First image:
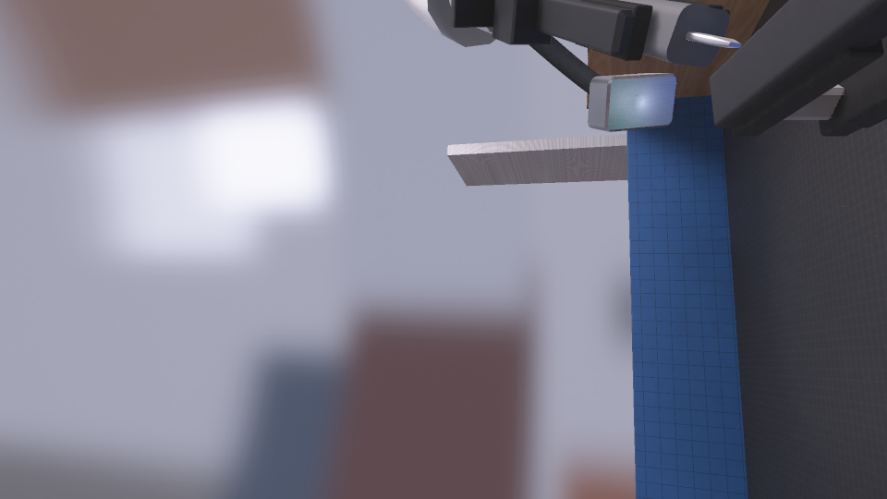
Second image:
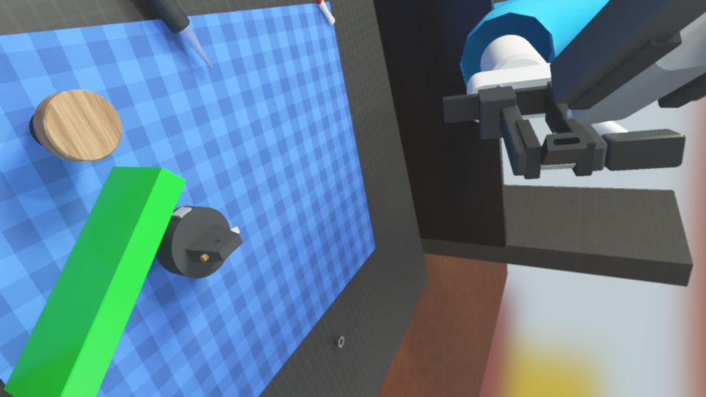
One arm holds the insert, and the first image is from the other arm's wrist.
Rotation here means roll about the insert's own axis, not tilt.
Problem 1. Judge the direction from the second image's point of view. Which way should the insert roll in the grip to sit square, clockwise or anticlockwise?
clockwise
